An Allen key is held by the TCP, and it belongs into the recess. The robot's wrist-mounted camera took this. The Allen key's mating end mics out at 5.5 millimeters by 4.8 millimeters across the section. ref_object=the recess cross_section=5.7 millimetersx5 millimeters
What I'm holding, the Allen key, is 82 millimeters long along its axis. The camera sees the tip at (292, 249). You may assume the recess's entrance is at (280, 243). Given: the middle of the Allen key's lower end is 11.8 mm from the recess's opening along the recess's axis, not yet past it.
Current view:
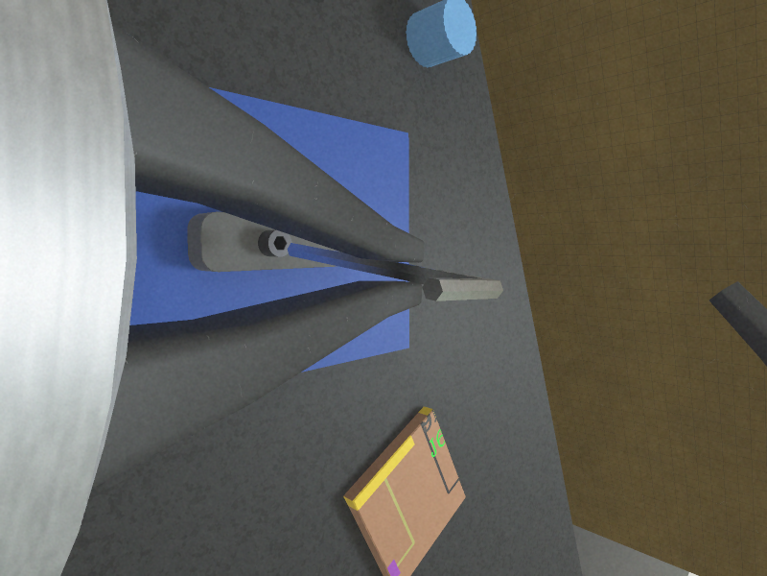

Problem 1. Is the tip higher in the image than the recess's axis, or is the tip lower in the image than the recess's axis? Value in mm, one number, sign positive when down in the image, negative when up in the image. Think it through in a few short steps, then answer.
Tip at (292, 249), recess at (280, 243)
Gap along the axis ≈ 11.8 mm
Pushed straight in, it lands at (274, 249)
Its miss has a component of 6.1 px down in the image
Scale that way ≈ 2.63 px/mm
Offset = 6.1 / 2.63 = 2.3 mm
=> 2.3
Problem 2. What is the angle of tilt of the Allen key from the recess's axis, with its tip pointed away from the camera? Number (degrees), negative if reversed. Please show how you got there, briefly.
If it were straight, the Allen key would be seen about 34° from end-on
It's seen about 41° from end-on
Its rear end leans 41 - 34 = 7° farther from the camera, so its tip points closer to the camera
=> -7
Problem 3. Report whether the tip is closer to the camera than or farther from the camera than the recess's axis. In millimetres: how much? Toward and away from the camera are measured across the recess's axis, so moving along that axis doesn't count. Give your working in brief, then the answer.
Tip at (292, 249), recess at (280, 243)
Gap along the axis ≈ 11.8 mm
Pushed straight in, it lands at (274, 249)
Its miss has a component of 5.9 px closer to the camera
Scale that way ≈ 2.26 px/mm
Offset = 5.9 / 2.26 = 2.6 mm
=> Closer, 2.6 mm
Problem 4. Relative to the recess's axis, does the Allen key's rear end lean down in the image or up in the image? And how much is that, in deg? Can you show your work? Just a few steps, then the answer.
Tip at (292, 249)
50 mm back along its center line: (401, 271)
If it were straight, that would be at (390, 249)
The difference has a component of 21.8 px down in the image
At about 3.39 px/mm, that's 21.8 / 3.39 = 6.4 mm
Its rear end leans asin(6.4 / 50) = 7° that way, so its tip points up in the image
=> Down, 7°
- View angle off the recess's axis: 33°
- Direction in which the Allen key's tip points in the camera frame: [-0.77, -0.16, 0.61]
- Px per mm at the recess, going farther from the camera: 2.2
